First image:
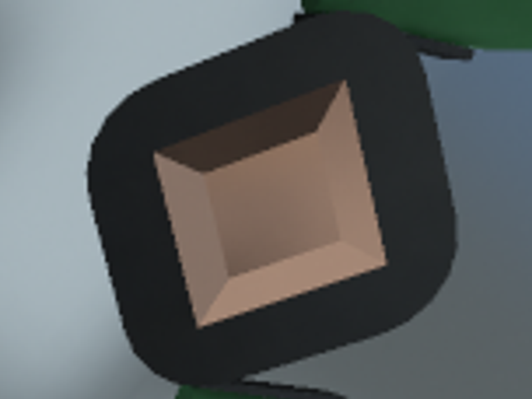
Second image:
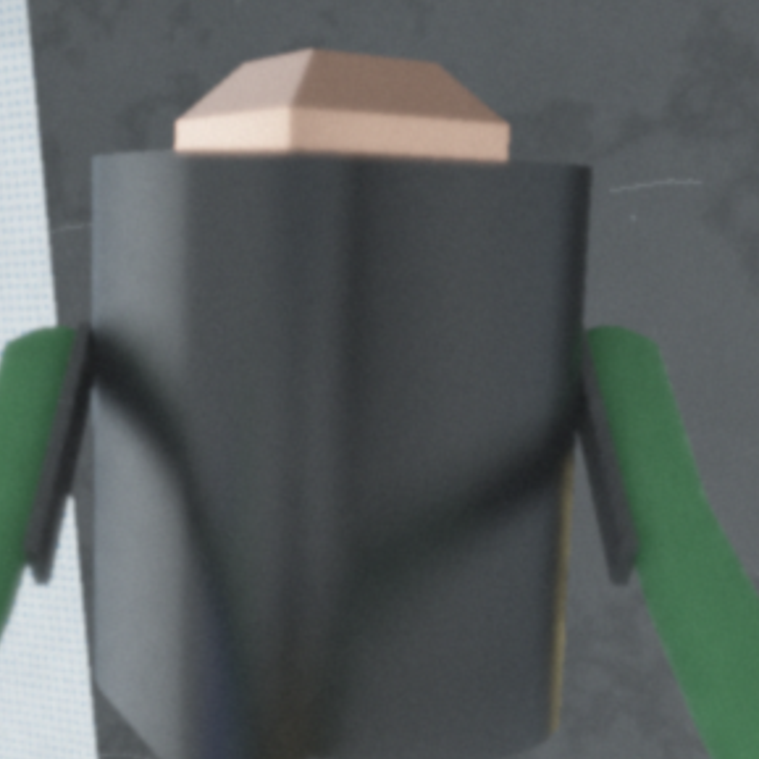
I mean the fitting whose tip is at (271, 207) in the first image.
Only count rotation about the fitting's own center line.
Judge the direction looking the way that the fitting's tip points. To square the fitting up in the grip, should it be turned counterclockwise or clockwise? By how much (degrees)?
counterclockwise, 31°
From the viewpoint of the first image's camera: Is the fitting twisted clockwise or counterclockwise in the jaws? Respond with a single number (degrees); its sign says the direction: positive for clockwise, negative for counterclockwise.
-31
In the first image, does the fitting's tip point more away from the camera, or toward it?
toward
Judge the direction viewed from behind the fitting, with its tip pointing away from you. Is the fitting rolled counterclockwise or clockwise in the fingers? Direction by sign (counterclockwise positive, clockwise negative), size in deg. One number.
-31
